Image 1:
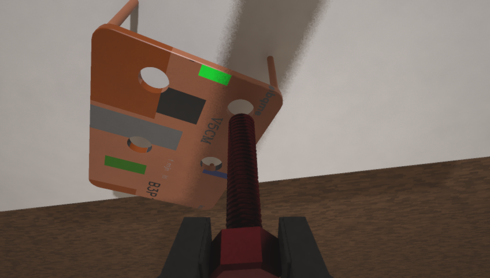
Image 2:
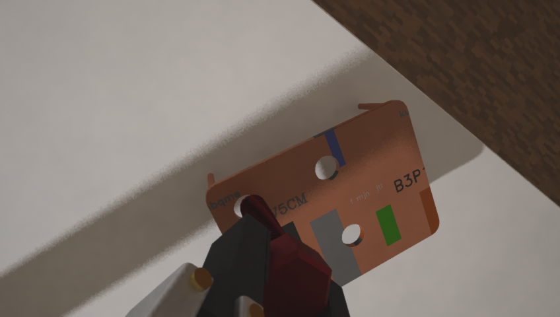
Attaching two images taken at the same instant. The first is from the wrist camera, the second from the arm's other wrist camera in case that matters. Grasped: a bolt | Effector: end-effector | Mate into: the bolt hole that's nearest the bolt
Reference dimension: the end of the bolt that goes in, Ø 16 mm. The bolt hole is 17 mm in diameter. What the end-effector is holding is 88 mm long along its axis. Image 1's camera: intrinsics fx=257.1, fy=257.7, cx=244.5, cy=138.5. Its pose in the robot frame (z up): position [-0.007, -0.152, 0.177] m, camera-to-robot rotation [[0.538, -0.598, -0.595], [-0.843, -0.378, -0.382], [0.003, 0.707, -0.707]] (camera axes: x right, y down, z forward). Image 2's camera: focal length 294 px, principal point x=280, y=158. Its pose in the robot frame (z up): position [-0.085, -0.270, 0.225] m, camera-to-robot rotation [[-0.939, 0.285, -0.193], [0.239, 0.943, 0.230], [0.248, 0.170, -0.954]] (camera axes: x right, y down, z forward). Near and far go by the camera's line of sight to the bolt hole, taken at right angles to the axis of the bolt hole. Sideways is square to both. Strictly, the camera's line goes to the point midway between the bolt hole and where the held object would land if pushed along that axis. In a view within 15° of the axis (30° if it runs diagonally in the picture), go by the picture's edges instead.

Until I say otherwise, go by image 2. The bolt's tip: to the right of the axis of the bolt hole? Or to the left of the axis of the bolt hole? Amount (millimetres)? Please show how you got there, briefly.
Tip at x=252, y=206, bolt hole at x=247, y=208
Gap along the axis ≈ 7.2 mm
Pushed straight in, it lands at x=251, y=203
Its miss has a component of 5.1 px to the right
Scale that way ≈ 1.64 px/mm
Offset = 5.1 / 1.64 = 3.1 mm
Answer: 3.1 mm right
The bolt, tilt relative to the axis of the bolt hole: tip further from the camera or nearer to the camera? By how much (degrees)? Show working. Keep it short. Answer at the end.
Tip at x=252, y=206
50 mm back along its center line: x=269, y=242
If it were straight, that would be at x=271, y=244
The difference has a component of 2.2 px nearer to the camera
At about 2.09 px/mm, that's 2.2 / 2.09 = 1.1 mm
Its back end leans asin(1.1 / 50) = 1° that way, so its tip points further from the camera
Answer: 1° further
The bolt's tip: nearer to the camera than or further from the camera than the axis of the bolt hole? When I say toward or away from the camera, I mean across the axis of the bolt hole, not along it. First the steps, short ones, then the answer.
Image 2: tip at x=252, y=206, bolt hole at x=247, y=208
Image 1: tip at x=241, y=122, bolt hole at x=240, y=110
Let g be the gap along the axis, d the offset away from image 2's camera, and s the offset to the right in image 2
s ≈ 3.1 mm
In image 2 it looks 0.6 mm out along the axis: 0.36 g + 0.93 d - 0.02 s = 0.6
In image 1 it looks 7.3 mm out along the axis: 0.62 g - 0.31 d + 0.72 s = 7.3
Solving: g = 7.1 mm, d = -2.1 mm
Answer: Nearer
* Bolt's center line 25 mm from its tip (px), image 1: x=242, y=153
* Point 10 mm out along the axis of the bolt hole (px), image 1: x=240, y=121
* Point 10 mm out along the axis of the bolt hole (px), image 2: x=250, y=213
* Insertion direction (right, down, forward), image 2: [-0.25, -0.17, 0.95]
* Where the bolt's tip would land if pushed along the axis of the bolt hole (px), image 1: x=241, y=115
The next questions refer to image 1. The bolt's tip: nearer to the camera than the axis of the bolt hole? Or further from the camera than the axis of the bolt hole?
Further
